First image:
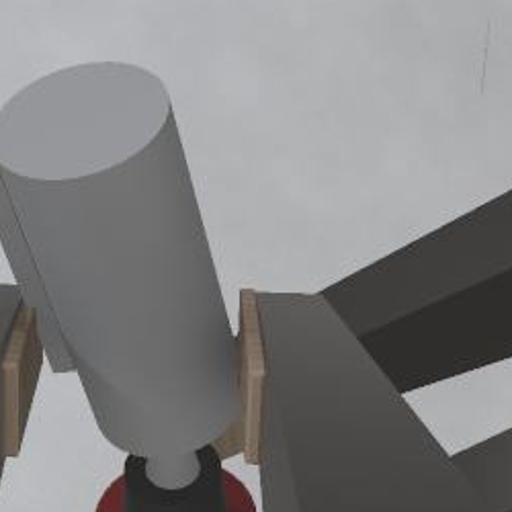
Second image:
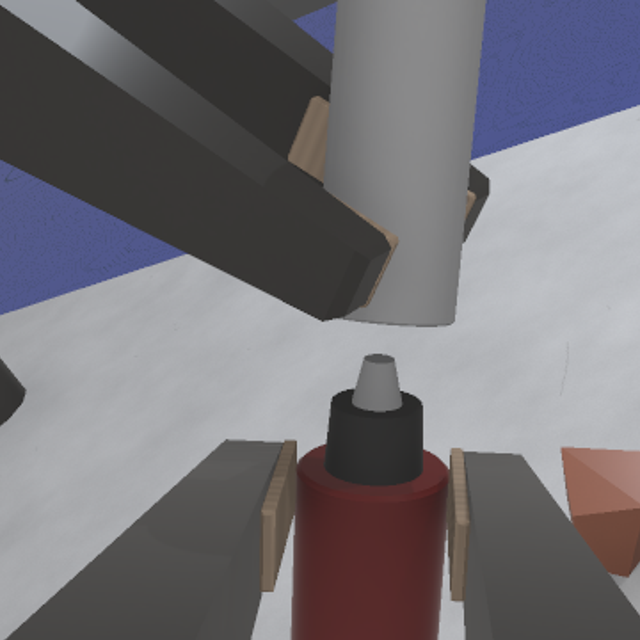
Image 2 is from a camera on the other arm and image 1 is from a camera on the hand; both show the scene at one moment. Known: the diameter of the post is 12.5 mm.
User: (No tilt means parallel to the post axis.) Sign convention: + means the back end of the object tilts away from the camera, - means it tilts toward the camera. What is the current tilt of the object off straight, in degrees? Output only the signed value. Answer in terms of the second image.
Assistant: +10
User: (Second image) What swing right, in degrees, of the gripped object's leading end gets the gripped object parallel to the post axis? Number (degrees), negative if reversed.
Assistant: 2
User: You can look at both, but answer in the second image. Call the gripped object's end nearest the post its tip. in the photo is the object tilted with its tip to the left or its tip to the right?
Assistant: left
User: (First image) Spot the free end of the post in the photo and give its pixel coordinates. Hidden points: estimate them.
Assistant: (170, 434)
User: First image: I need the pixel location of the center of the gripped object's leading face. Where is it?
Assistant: (170, 399)
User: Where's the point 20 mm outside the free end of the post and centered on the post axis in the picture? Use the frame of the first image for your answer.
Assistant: (163, 303)
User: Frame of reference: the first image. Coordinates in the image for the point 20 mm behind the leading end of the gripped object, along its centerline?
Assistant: (128, 269)
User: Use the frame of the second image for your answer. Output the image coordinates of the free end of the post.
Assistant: (379, 358)
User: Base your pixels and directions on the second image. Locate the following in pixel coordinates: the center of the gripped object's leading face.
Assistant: (384, 317)
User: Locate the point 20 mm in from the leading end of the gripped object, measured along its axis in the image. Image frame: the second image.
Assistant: (398, 146)
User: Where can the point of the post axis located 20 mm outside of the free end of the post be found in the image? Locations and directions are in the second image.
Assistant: (388, 194)
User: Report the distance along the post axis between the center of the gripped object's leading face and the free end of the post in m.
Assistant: 0.0054 m
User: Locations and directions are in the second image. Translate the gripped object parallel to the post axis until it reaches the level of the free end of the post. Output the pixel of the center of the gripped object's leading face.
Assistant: (381, 359)
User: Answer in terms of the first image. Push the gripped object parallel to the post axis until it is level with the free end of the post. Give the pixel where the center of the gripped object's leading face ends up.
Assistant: (172, 432)
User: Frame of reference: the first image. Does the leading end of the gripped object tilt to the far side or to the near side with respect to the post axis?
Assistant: Far side
